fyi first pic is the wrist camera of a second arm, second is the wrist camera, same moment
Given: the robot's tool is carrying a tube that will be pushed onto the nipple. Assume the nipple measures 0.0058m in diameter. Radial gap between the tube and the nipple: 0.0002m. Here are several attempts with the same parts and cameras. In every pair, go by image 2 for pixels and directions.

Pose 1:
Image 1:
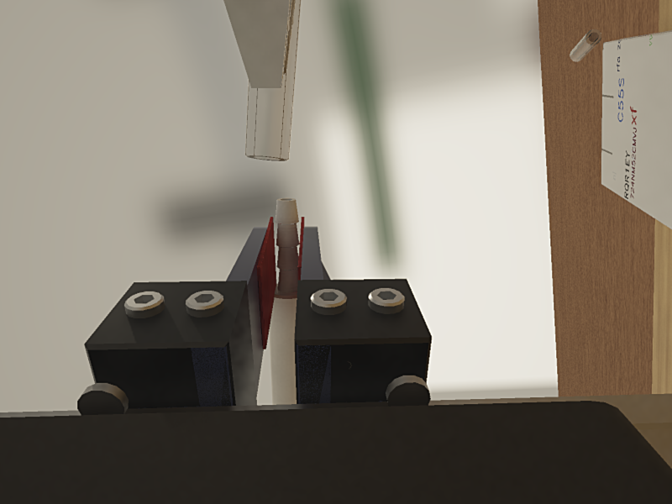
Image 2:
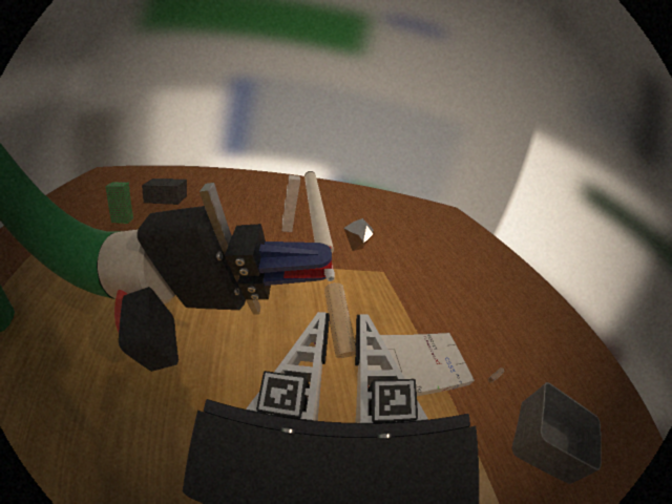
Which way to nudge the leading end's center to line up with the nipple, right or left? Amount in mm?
left, 0.6 mm
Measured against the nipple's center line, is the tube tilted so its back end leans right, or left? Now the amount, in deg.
left, 1°

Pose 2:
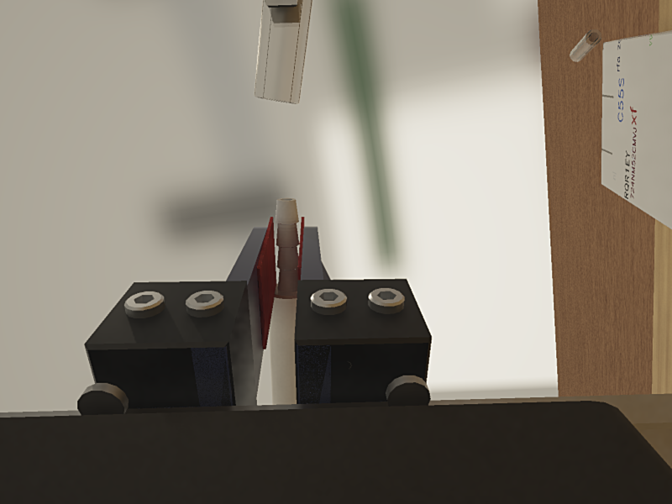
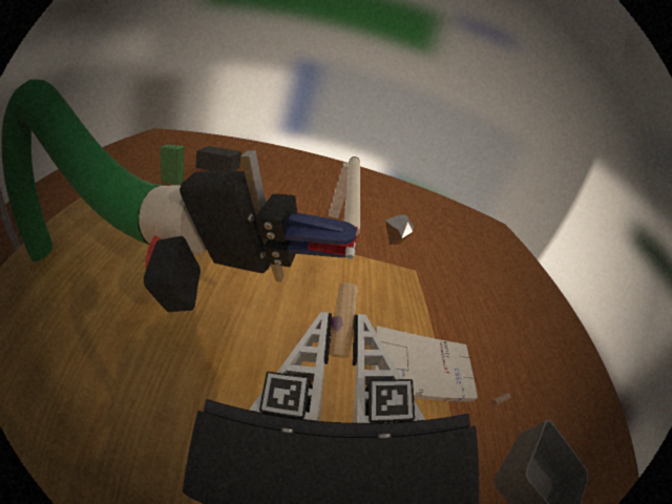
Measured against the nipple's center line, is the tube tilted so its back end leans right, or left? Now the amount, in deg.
left, 4°

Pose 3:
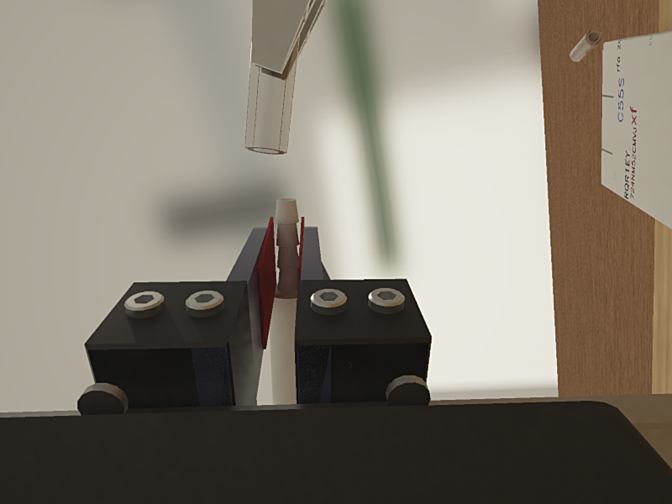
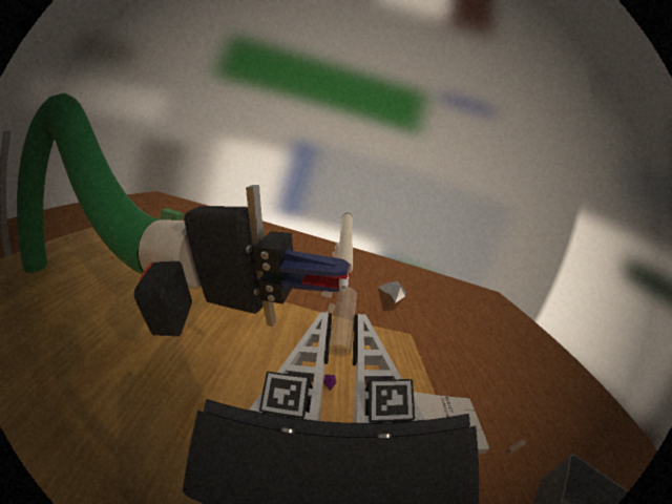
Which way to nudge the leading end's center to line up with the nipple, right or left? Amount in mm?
left, 2.4 mm
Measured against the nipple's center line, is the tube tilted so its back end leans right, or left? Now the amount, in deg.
left, 4°

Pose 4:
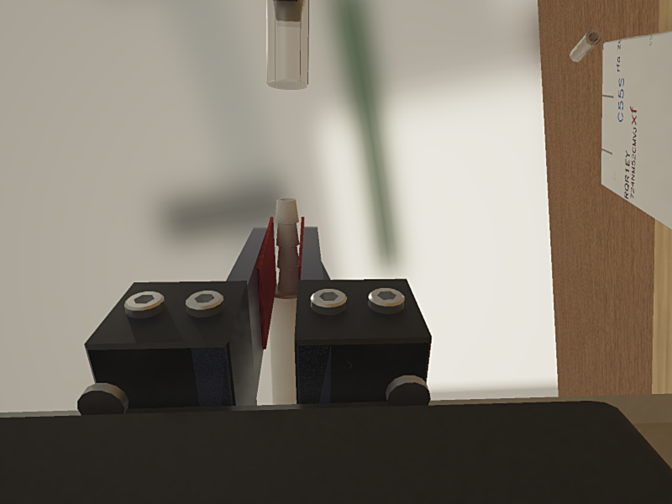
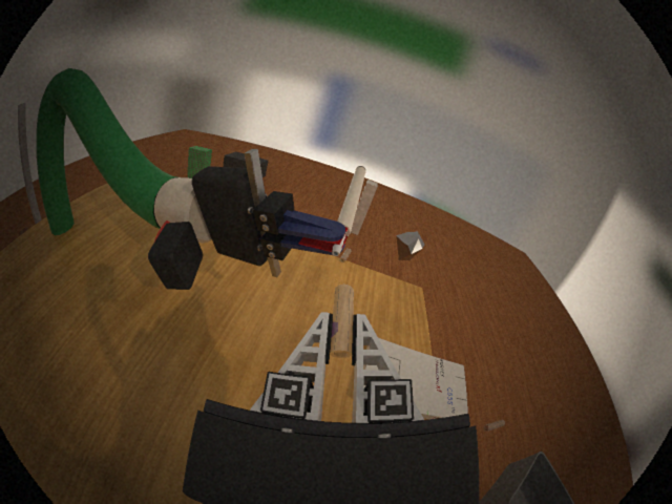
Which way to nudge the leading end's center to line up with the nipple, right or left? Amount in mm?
left, 10.2 mm
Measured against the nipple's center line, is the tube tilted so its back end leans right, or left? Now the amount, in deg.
right, 8°

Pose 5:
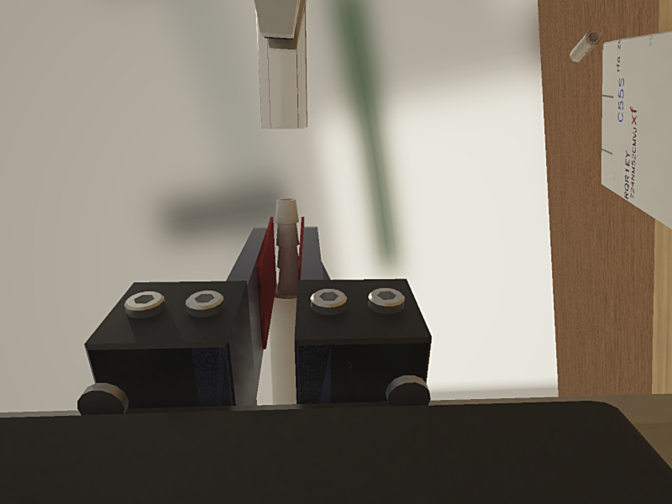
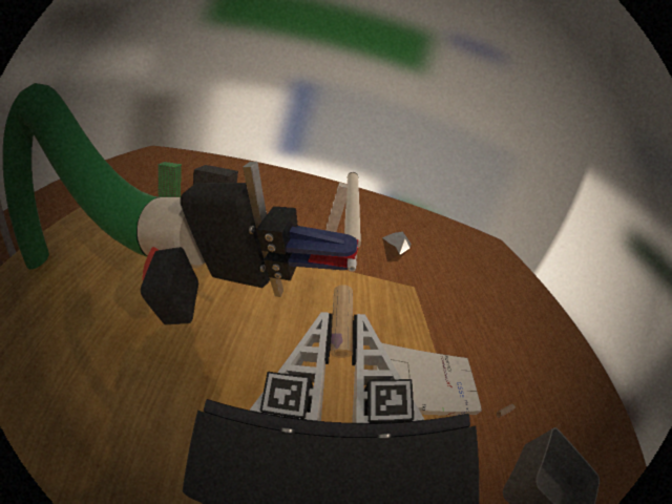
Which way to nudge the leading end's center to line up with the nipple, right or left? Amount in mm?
right, 4.4 mm
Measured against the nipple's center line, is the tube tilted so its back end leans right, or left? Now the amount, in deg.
right, 1°
